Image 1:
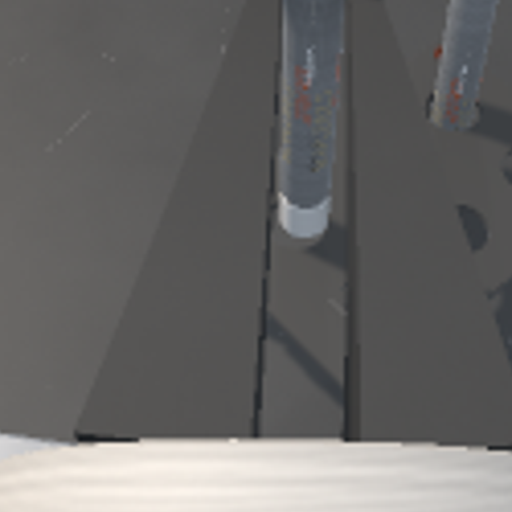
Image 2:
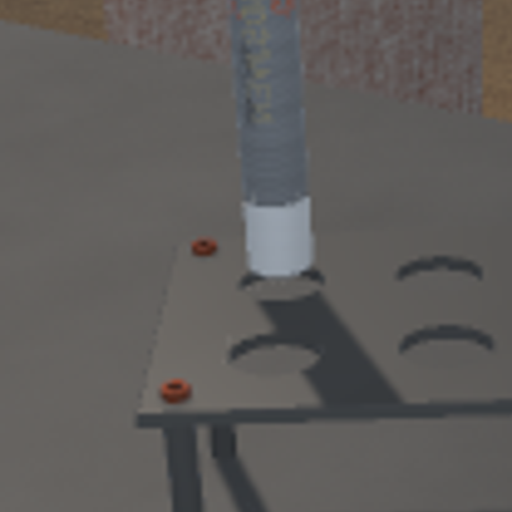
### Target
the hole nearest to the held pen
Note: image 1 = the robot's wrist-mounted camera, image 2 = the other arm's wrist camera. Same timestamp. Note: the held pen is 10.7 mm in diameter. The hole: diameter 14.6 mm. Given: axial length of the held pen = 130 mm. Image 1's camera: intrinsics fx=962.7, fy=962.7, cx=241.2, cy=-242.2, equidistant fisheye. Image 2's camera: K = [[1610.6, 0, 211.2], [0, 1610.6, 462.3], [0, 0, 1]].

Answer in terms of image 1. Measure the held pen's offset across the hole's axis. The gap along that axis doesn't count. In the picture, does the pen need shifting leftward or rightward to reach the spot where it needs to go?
It needs shifting leftward.
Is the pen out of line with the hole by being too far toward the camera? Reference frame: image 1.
Yes
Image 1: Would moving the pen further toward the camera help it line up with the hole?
No
